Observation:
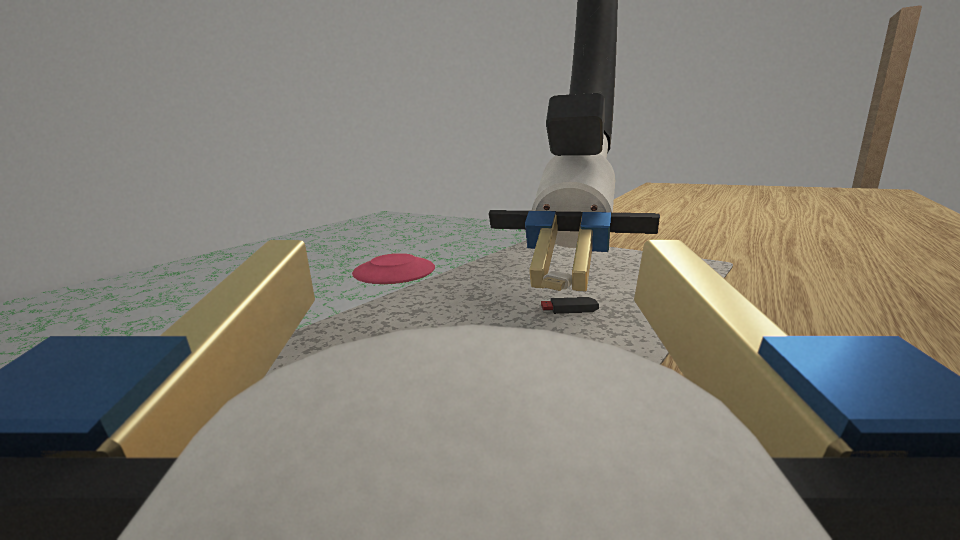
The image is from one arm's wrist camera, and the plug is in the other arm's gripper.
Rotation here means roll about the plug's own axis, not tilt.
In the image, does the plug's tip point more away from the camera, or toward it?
toward
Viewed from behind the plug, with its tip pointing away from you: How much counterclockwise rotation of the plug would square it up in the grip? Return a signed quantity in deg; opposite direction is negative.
-8
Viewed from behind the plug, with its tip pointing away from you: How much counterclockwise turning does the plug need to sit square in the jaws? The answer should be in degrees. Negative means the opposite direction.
-8
